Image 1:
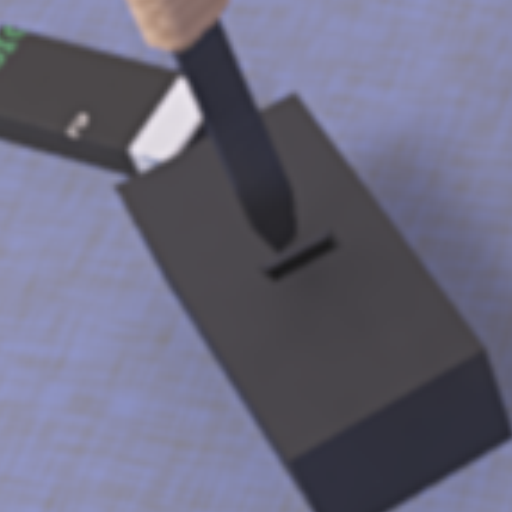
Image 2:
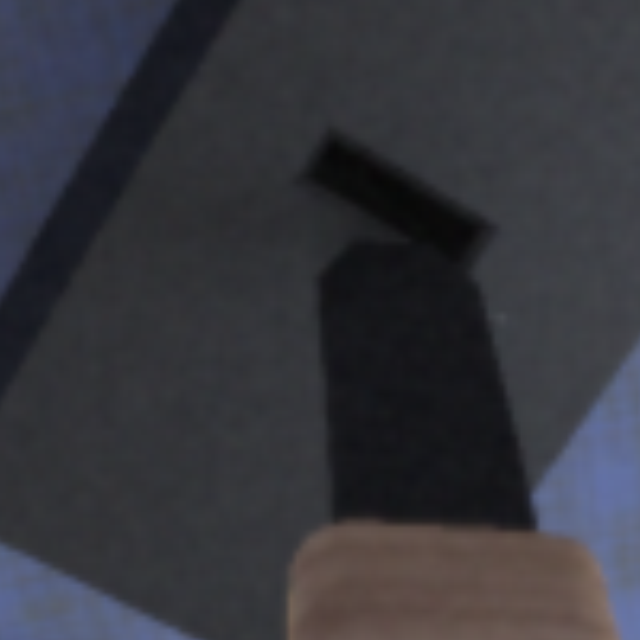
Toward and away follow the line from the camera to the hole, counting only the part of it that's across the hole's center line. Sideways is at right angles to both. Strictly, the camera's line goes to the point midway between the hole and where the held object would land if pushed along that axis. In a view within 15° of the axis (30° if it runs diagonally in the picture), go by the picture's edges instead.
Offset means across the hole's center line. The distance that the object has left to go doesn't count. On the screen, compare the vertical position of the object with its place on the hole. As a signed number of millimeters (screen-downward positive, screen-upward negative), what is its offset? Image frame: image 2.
+2.7 mm
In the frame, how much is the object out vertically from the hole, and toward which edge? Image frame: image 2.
2.7 mm, toward the bottom edge
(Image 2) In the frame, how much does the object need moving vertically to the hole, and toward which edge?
2.7 mm, toward the top edge
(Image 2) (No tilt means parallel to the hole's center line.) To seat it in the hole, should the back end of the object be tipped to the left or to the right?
right
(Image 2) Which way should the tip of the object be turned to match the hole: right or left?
Left
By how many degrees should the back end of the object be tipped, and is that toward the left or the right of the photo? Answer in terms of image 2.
7°, toward the right.
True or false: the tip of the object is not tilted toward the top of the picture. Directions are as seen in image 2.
False
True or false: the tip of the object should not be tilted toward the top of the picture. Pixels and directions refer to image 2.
True
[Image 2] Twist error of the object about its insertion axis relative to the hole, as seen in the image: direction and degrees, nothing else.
counterclockwise 30°
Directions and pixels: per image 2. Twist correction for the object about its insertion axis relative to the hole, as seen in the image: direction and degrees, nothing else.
clockwise 30°
